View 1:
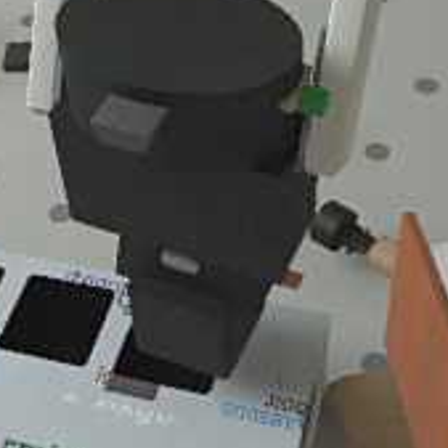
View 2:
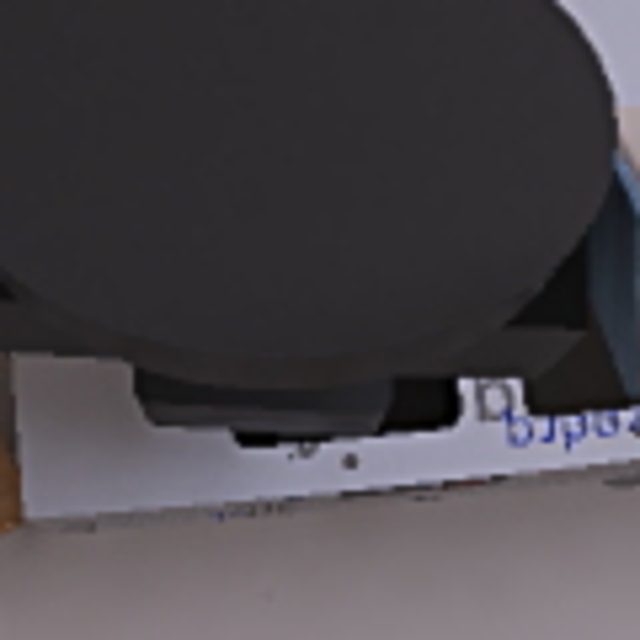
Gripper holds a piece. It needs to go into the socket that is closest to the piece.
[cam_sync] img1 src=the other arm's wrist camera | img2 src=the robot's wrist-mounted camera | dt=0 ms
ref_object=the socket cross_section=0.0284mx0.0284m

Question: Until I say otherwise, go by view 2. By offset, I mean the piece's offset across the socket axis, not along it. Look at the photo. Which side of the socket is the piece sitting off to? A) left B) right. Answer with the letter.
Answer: A
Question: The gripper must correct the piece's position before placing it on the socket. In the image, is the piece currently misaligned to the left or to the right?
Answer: To the left
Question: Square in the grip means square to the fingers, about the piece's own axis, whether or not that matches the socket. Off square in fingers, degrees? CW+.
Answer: +3°
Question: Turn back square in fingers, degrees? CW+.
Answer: -3°
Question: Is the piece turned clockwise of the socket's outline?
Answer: Yes.
